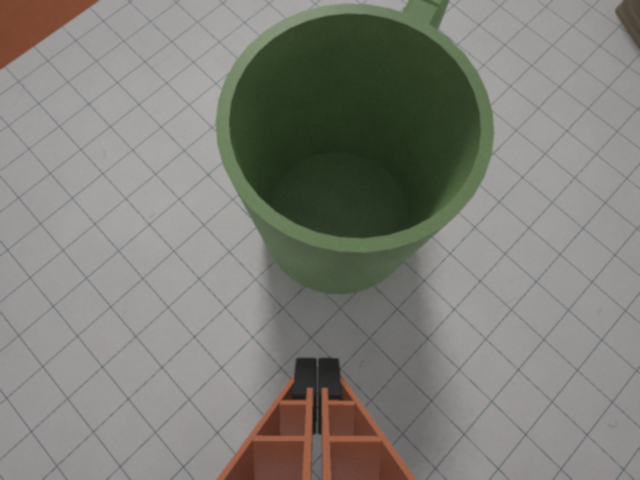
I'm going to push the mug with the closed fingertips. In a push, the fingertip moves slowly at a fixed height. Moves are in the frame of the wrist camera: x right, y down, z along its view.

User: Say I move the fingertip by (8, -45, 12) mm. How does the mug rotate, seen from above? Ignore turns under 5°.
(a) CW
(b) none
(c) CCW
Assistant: b
